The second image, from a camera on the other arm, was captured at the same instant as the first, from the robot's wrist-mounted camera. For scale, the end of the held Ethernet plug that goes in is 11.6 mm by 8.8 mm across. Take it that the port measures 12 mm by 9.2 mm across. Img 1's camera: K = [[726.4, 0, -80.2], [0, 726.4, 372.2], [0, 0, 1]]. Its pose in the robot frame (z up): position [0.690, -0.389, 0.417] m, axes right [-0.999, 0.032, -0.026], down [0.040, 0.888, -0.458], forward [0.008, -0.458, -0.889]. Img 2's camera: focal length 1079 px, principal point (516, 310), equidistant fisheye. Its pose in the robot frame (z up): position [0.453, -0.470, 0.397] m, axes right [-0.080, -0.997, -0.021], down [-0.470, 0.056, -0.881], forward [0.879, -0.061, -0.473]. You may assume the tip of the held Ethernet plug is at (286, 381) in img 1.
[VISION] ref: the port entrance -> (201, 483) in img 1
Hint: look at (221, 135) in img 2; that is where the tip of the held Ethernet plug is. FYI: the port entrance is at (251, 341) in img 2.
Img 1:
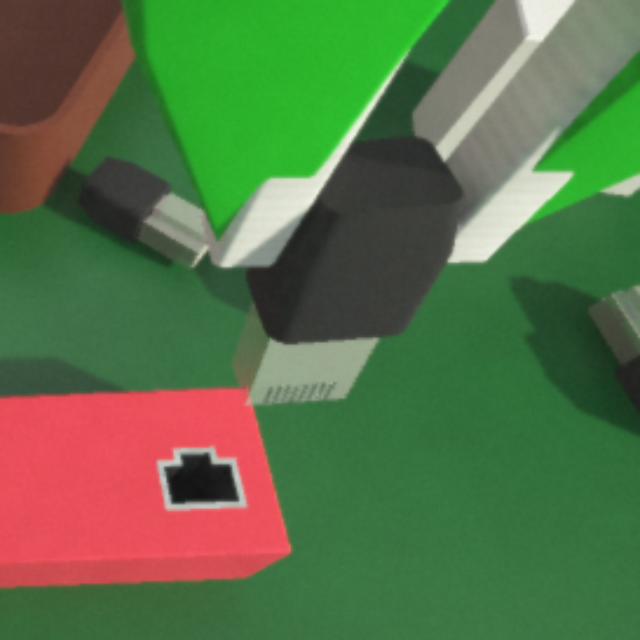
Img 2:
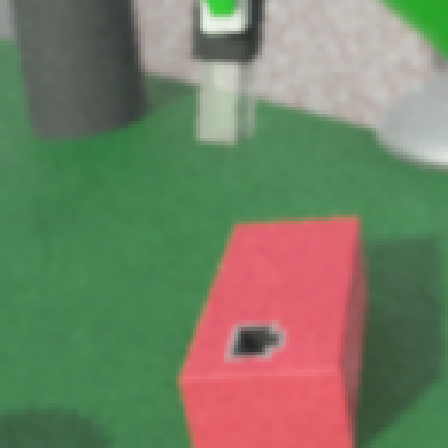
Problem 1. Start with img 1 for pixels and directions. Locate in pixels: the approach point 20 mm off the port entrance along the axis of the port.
(242, 441)

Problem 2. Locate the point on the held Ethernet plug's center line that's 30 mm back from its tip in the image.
(369, 194)

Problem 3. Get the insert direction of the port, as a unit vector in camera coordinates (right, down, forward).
[0.03, 0.46, 0.89]

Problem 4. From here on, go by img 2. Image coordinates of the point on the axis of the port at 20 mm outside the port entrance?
(238, 251)

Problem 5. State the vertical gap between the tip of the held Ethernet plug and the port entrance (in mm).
42.7 mm

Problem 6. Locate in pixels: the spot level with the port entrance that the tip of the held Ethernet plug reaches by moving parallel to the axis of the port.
(249, 333)

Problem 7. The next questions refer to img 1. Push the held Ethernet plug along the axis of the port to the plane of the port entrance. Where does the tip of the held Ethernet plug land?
(184, 488)

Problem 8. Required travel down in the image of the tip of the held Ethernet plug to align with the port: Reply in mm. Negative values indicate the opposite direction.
-0.9

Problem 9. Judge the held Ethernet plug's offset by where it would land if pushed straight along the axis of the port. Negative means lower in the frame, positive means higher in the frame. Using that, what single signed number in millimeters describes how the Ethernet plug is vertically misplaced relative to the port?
-0.9 mm

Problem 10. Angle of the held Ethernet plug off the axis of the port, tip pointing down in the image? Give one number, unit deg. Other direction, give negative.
9

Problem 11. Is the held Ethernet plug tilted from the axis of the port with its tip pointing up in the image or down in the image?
Down

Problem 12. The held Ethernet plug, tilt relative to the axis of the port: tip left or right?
Right

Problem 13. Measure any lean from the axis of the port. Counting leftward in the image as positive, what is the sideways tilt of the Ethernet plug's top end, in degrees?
7°
